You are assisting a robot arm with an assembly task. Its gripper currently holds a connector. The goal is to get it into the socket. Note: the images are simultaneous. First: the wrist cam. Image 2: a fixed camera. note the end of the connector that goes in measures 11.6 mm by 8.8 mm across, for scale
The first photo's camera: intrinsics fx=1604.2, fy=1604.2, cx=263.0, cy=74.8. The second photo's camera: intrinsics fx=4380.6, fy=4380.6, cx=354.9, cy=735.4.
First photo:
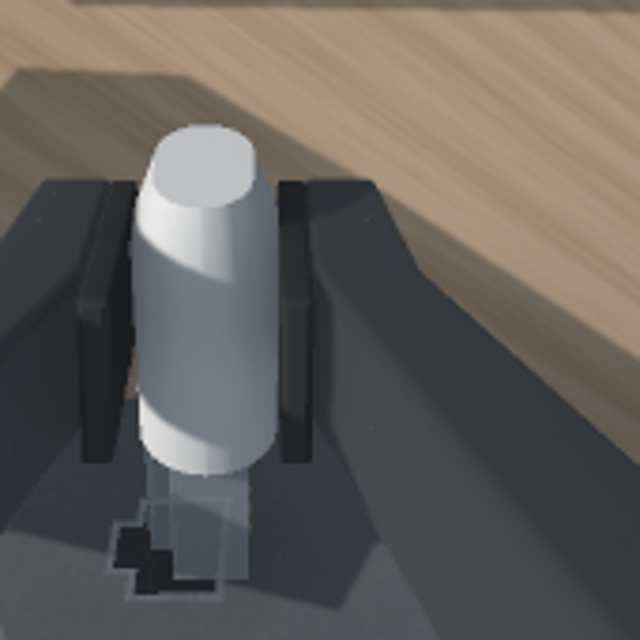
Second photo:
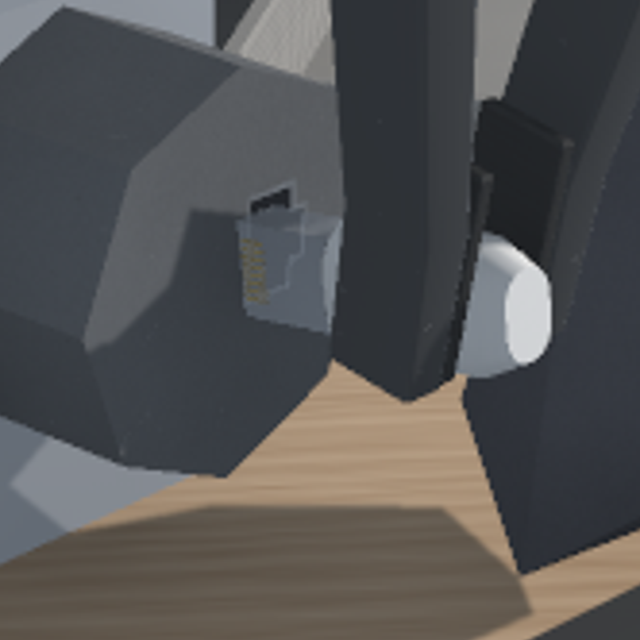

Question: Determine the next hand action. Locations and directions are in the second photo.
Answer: Tilt the connector's rear end 6.3° down in the image and 5.9° farther from the camera, pivoting on its tip. Shift the connector 2.3 mm up in the image and 2.1 mm farther from the camera. Then slide it straight in.
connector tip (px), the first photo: (212, 530)
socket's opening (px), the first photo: (179, 547)
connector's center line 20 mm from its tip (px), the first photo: (208, 365)
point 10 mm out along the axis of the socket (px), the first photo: (173, 457)
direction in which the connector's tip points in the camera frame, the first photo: [0.00, 0.84, 0.53]
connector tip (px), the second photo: (259, 260)
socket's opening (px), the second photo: (269, 242)
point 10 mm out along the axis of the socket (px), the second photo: (334, 266)
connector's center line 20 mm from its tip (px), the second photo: (387, 286)
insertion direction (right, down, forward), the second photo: [-0.77, -0.34, 0.54]
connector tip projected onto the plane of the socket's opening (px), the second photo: (252, 257)
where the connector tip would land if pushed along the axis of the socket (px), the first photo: (213, 539)
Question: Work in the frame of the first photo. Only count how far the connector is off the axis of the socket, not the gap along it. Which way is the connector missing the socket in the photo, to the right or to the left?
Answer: It's missing it to the right.
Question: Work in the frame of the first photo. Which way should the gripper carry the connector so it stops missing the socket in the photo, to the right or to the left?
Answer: It should carry it to the left.
